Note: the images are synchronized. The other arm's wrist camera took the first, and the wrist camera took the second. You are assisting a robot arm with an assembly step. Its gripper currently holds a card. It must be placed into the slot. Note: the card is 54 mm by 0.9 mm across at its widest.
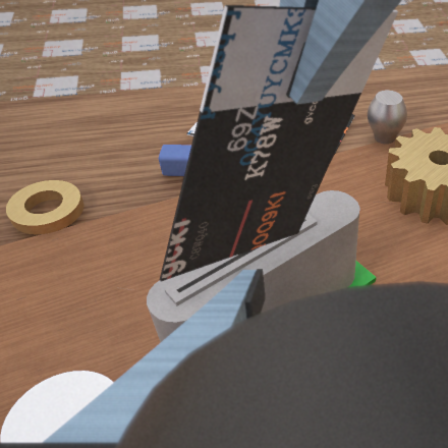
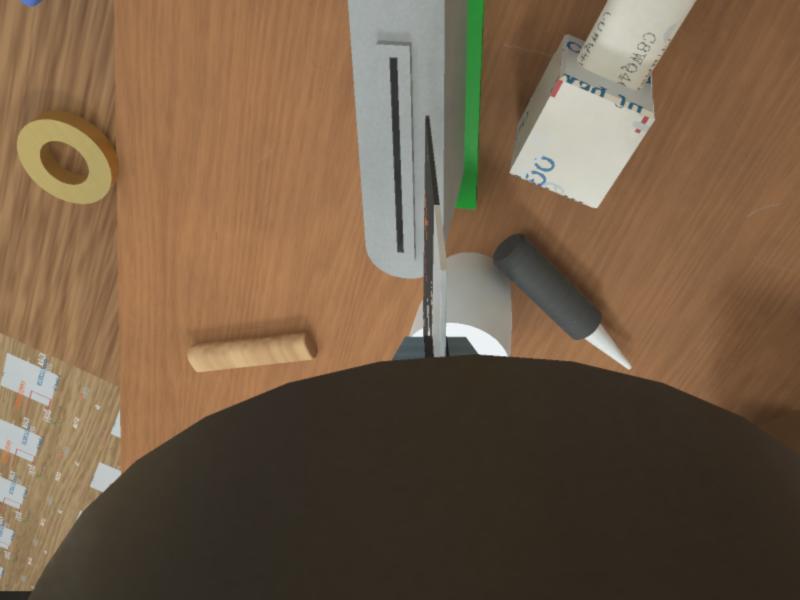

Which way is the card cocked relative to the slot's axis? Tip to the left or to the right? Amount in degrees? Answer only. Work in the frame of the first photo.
left, 19°

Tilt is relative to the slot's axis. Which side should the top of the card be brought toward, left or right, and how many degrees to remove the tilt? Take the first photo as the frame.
Left, 19°

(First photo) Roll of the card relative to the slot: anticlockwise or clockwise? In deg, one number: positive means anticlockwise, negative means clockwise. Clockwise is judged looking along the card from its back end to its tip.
0

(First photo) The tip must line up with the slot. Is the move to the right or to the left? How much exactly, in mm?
right, 3 mm

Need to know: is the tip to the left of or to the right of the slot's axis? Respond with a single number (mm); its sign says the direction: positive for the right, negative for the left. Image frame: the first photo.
-3

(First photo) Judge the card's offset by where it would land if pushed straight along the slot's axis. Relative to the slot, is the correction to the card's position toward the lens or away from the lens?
Away from the lens
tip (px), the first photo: x=235, y=254
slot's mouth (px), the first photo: x=246, y=252
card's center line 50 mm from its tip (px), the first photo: x=279, y=132
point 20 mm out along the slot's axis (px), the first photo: x=240, y=212
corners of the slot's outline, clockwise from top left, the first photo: x=177, y=289, x=302, y=218, x=305, y=220, x=180, y=292
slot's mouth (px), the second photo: x=397, y=163
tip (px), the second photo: x=425, y=228
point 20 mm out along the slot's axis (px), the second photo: x=380, y=211
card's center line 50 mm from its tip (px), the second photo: x=432, y=326
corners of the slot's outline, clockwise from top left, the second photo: x=389, y=59, x=397, y=59, x=403, y=251, x=397, y=250
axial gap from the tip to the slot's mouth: 13 mm
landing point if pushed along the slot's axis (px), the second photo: x=434, y=197
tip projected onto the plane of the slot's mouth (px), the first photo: x=239, y=280
